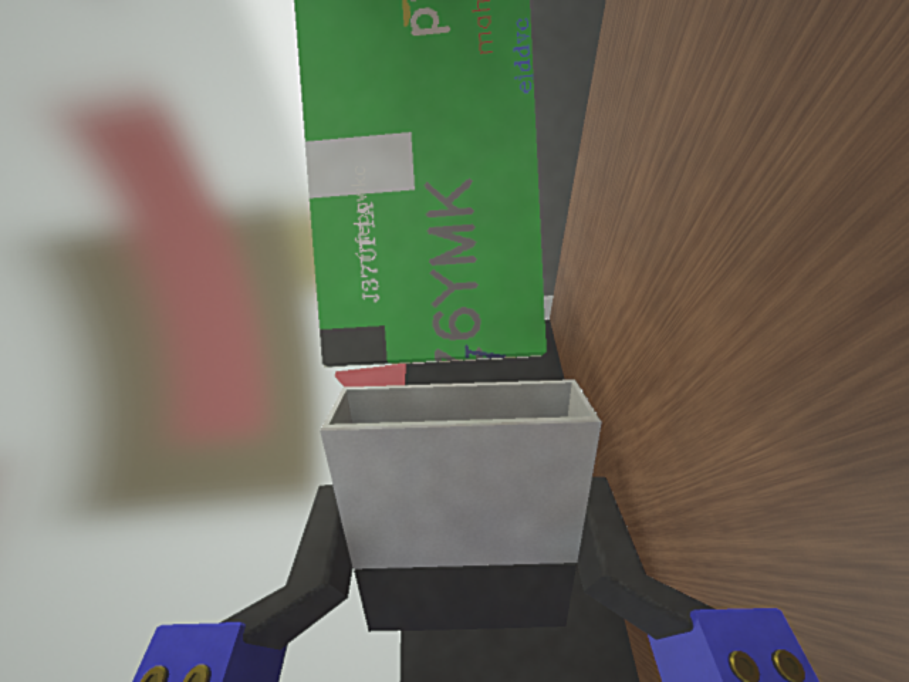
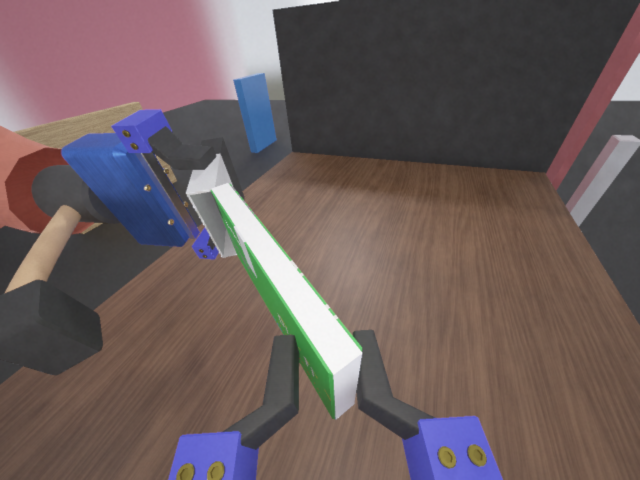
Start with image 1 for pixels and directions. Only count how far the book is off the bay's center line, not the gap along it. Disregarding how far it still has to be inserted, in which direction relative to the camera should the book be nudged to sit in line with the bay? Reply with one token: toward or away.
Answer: toward
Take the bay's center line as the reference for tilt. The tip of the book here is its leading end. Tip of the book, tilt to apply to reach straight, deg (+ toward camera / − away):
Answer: -22°
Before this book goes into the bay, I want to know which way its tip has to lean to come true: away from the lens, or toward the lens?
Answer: Away from the lens
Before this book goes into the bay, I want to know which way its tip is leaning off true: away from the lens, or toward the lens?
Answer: Toward the lens
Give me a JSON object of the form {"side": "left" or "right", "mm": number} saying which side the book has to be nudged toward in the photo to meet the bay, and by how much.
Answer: {"side": "right", "mm": 6}
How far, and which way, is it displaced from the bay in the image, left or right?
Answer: 6 mm left
